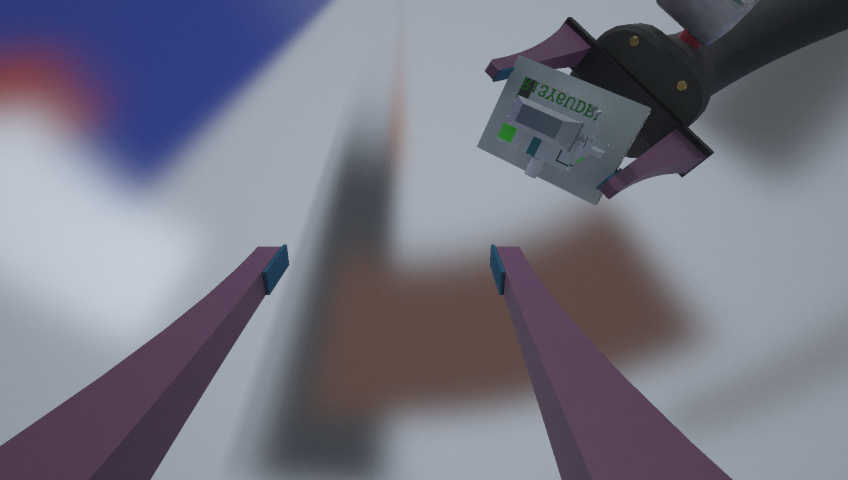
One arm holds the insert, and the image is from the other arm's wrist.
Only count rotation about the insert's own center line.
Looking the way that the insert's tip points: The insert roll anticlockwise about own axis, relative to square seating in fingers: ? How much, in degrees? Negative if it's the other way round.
-20

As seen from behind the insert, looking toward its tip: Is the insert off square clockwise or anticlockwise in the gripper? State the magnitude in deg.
clockwise, 20°
